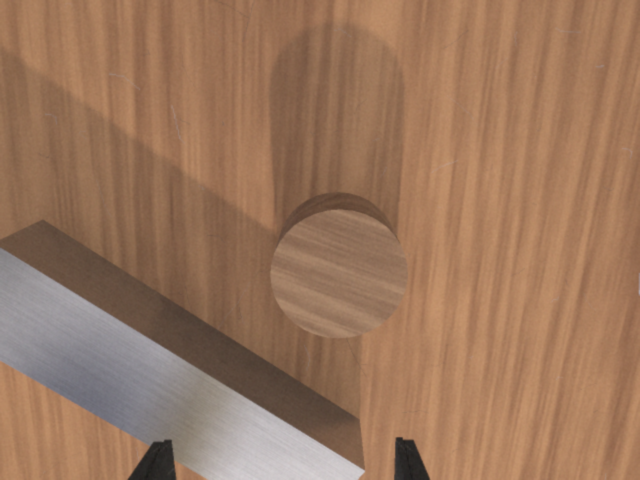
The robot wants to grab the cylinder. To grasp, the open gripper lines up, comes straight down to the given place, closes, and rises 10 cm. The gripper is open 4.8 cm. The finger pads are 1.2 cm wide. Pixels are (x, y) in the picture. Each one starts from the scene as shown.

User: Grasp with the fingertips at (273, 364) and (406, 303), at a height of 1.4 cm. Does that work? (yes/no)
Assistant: no

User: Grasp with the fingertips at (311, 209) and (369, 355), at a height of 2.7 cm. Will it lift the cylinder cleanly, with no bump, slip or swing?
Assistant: No.

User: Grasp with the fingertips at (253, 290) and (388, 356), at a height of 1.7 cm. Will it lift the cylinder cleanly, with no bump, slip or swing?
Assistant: No.
